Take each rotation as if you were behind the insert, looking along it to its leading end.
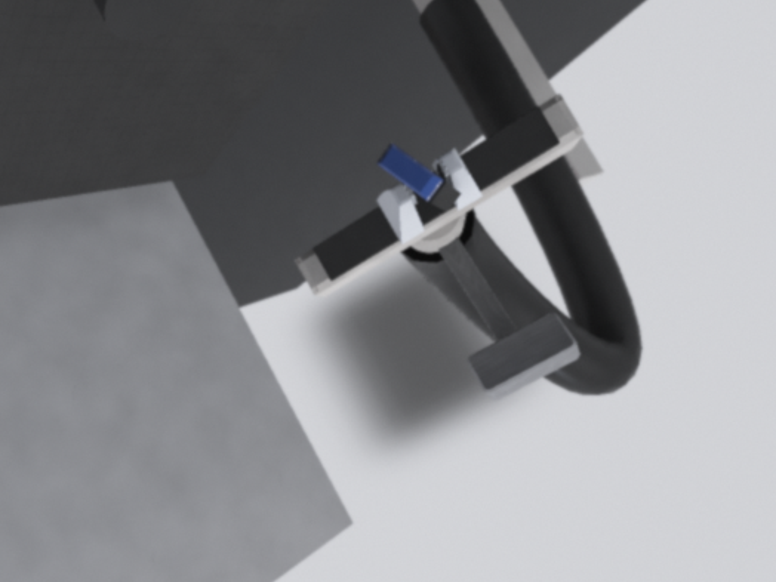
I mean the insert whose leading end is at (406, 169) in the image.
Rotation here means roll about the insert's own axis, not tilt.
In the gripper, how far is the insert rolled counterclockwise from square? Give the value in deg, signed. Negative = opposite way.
-22
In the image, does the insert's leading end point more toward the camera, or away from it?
Toward
